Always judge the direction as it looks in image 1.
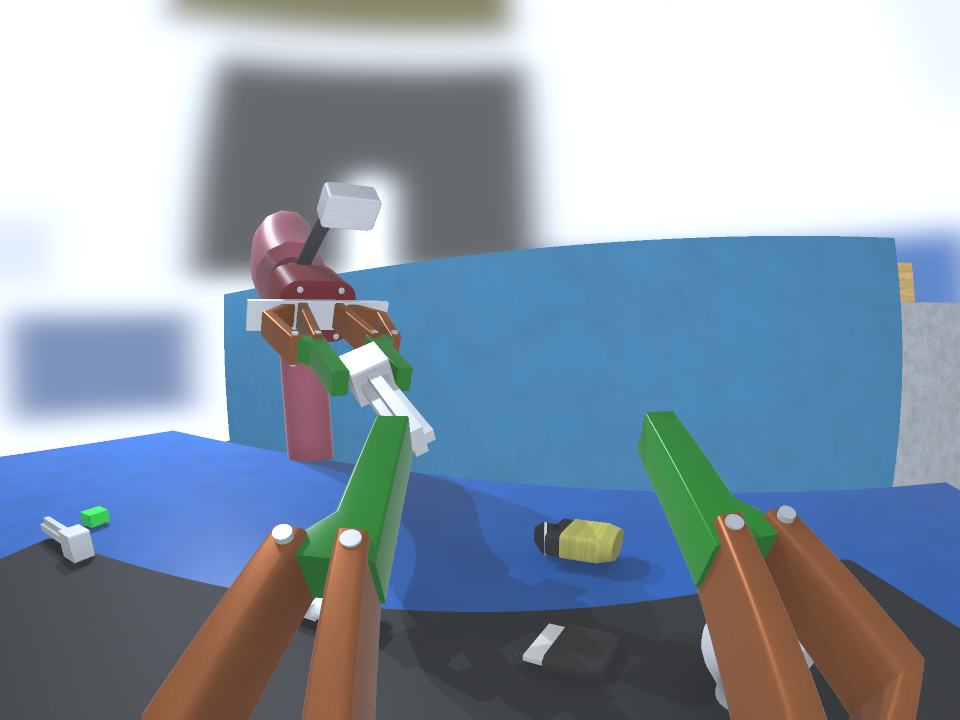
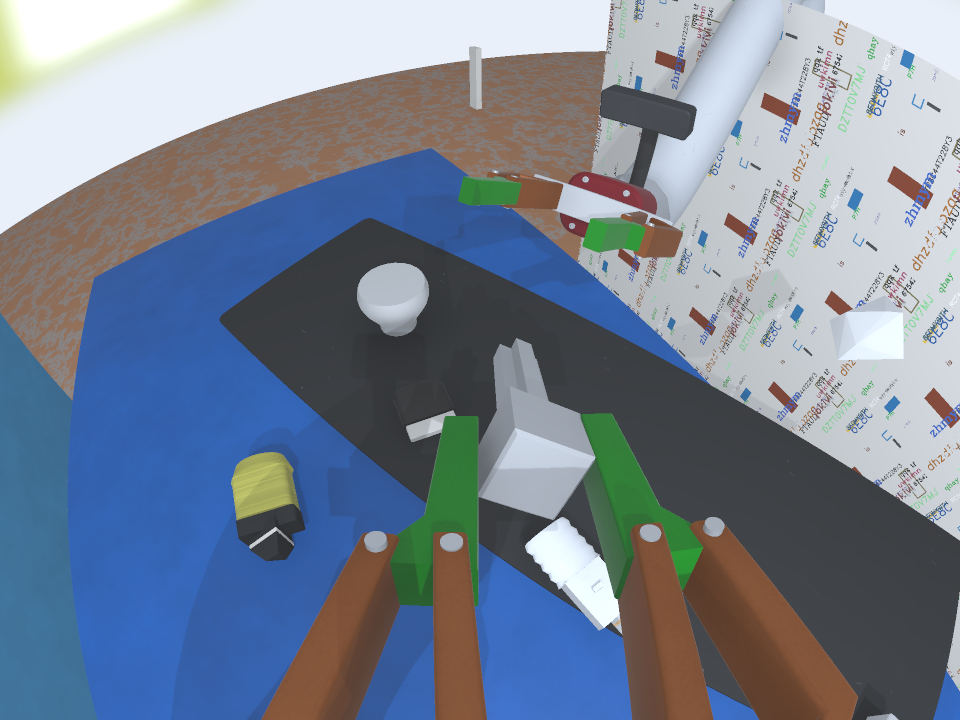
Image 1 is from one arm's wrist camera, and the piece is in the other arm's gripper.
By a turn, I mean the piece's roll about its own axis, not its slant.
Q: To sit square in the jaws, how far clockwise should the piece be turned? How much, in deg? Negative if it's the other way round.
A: 24

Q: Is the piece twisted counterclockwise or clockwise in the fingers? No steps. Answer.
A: Counterclockwise
